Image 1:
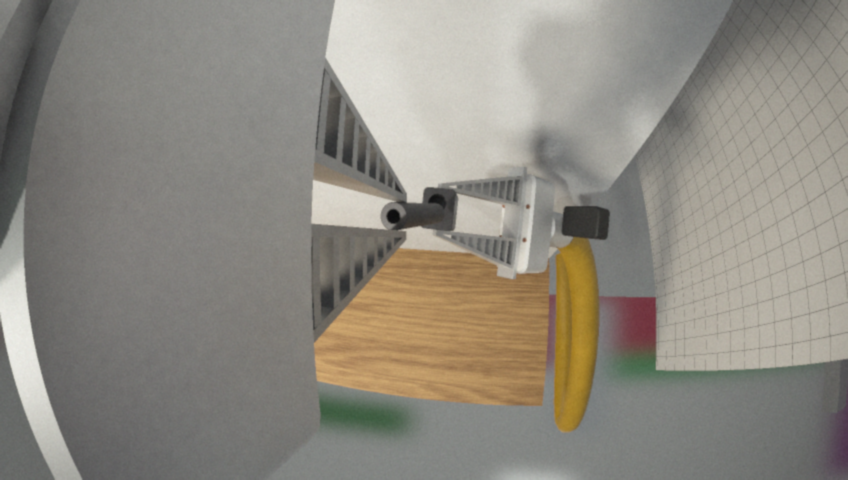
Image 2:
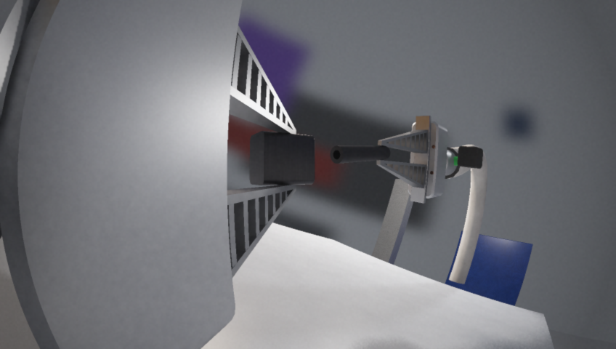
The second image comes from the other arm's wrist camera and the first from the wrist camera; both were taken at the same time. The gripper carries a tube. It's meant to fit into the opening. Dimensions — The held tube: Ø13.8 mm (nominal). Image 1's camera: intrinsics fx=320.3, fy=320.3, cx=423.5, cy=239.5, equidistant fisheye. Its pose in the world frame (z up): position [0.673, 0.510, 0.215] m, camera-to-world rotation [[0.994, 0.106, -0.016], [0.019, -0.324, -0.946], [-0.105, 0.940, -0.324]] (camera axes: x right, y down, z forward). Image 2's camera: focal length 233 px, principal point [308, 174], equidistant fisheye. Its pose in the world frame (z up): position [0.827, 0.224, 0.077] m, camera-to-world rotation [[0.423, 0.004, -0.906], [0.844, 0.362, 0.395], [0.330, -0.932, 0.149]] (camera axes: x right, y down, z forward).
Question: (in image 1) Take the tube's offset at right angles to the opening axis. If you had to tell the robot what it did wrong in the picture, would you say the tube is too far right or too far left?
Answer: I'd say it's too far right.

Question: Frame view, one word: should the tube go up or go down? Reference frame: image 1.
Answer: up

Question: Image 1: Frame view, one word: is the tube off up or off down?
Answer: down

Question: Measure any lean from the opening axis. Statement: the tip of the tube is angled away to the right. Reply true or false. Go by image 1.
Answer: true

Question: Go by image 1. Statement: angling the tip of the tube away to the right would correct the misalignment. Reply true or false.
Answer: false

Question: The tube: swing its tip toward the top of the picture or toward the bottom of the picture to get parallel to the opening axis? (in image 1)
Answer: Down
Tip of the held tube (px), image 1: [434, 213]
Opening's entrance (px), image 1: [437, 202]
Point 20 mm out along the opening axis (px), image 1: [433, 200]
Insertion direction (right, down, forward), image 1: [0.16, -0.02, 0.99]
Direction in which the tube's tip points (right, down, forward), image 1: [0.30, -0.10, 0.95]
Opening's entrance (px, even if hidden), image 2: [304, 166]
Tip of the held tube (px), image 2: [336, 154]
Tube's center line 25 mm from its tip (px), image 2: [356, 153]
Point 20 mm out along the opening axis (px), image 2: [326, 167]
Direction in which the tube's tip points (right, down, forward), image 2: [-0.75, 0.09, -0.65]
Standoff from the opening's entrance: 27.6 mm
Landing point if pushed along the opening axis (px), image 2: [306, 152]
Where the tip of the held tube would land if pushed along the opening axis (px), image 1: [439, 215]

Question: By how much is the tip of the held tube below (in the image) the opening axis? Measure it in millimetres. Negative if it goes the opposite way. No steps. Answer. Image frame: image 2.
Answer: -9.9

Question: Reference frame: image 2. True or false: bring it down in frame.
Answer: True
